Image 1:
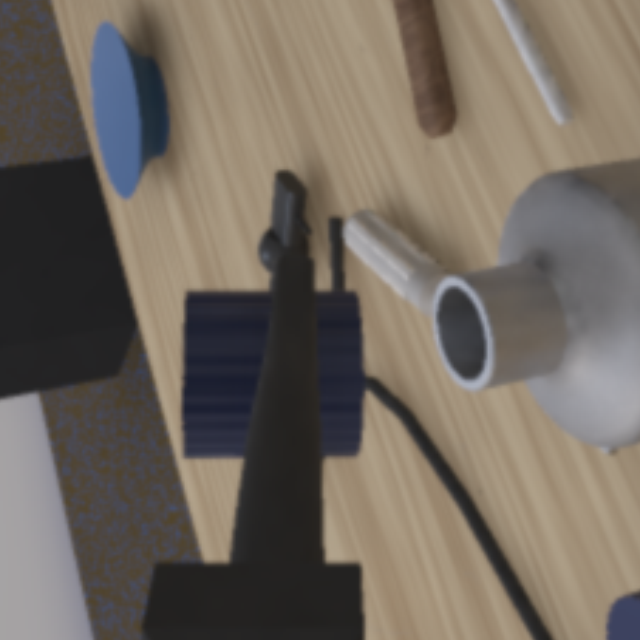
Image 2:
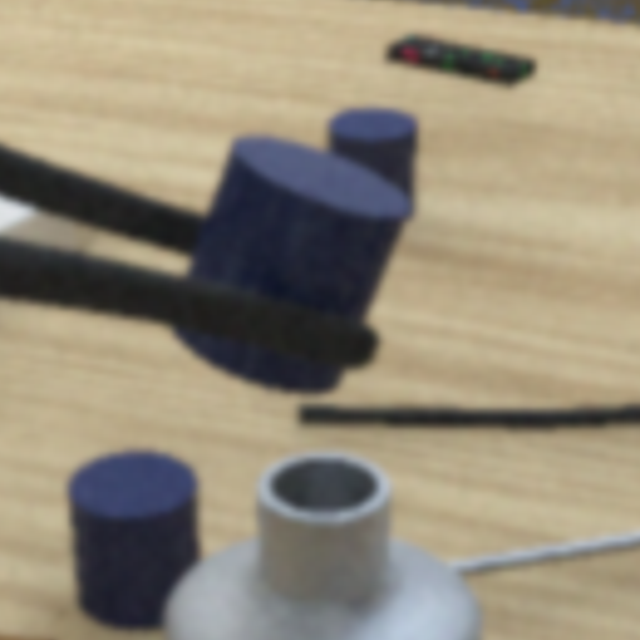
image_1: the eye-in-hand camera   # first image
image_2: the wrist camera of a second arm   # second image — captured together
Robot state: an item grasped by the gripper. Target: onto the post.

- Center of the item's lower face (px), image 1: [355, 372]
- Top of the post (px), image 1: [460, 333]
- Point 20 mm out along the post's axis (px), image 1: [352, 356]
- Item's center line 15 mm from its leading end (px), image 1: [254, 373]
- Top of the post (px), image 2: [323, 485]
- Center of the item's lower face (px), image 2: [256, 351]
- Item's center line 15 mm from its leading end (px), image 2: [294, 248]
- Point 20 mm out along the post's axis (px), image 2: [324, 360]
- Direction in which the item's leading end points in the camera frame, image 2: [-0.32, 0.82, 0.48]
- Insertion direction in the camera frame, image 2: [0.03, 0.81, 0.58]
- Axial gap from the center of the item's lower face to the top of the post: 25 mm
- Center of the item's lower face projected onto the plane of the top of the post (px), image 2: [258, 511]
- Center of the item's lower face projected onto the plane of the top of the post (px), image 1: [498, 341]
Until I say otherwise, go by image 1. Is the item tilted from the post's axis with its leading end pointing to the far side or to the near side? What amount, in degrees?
17.7° to the near side
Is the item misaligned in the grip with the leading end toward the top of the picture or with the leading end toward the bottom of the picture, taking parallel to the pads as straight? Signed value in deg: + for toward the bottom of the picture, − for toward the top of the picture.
1.6
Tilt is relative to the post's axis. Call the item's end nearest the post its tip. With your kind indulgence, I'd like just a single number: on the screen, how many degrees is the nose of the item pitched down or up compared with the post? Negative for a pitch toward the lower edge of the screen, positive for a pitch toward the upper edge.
-11.6°
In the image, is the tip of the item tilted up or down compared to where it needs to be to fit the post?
down
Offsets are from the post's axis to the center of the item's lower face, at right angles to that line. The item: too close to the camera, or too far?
Too close
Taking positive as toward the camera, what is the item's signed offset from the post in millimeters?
+11 mm
